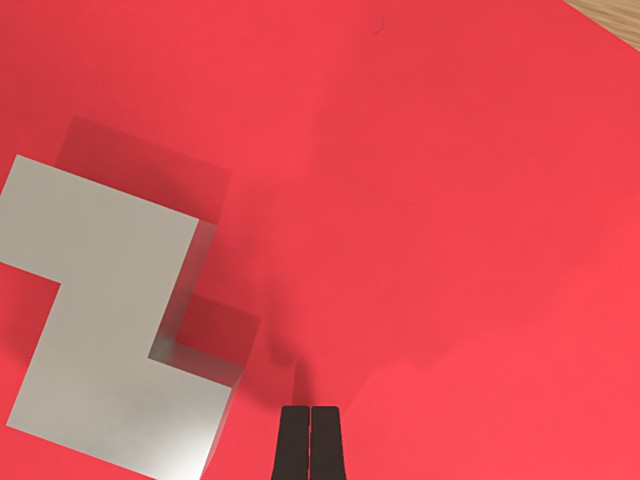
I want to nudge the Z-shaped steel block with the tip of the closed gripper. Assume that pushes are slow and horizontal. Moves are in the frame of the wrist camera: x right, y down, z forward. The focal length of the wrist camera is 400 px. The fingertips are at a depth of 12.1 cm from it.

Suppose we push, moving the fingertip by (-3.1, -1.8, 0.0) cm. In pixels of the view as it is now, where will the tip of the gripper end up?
(208, 366)

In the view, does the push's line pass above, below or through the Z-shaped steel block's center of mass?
Through it

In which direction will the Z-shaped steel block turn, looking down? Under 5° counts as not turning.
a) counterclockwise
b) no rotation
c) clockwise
b

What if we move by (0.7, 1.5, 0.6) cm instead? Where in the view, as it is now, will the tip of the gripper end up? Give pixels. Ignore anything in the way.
(332, 464)

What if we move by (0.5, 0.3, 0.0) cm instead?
(327, 435)

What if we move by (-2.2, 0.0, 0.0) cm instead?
(239, 426)
